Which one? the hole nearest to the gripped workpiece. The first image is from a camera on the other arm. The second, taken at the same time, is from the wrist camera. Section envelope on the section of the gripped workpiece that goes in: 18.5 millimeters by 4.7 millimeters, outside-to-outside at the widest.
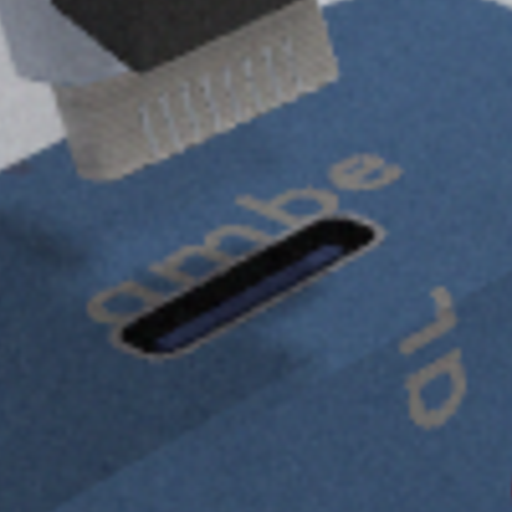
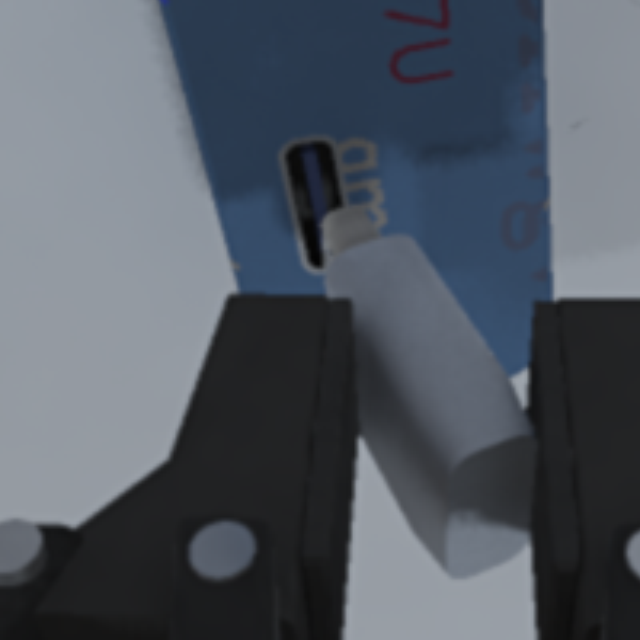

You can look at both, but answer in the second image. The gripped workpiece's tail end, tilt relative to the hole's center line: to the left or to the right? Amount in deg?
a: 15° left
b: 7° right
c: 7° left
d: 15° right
d

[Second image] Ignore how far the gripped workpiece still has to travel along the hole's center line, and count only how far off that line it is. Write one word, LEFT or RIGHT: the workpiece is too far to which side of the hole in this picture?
RIGHT

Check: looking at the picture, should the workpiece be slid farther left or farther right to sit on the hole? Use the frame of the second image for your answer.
Farther left

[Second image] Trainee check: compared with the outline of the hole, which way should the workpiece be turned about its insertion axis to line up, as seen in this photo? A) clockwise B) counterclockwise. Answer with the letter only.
B

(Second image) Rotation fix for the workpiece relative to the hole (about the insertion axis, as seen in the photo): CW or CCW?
CCW
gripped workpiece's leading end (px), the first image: (211, 126)
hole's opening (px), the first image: (249, 284)
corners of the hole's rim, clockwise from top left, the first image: (108, 335), (332, 211), (386, 235), (162, 361)
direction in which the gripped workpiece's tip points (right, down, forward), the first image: [0.24, 0.93, 0.27]
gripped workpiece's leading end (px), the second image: (346, 272)
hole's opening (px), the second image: (319, 207)
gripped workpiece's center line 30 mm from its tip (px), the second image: (476, 485)
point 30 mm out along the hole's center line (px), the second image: (358, 413)
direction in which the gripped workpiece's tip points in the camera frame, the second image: [-0.42, -0.58, 0.69]
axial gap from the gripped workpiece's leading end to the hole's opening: 11 mm
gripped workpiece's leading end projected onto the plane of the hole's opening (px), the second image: (332, 205)
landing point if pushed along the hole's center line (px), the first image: (235, 277)
